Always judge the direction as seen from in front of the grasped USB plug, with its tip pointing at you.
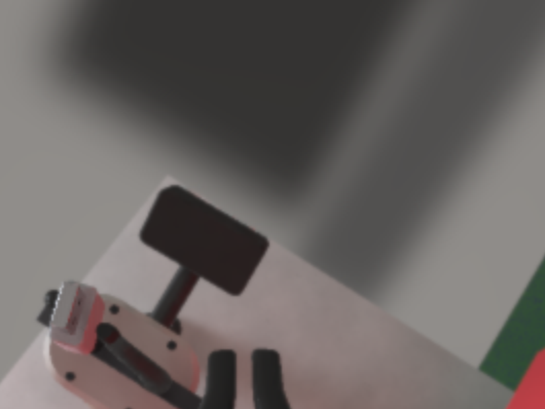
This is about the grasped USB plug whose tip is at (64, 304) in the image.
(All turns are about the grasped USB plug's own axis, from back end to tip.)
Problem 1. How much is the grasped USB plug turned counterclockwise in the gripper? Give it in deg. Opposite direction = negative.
16
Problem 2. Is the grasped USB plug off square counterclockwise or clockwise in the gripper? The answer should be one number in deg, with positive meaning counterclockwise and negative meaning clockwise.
16
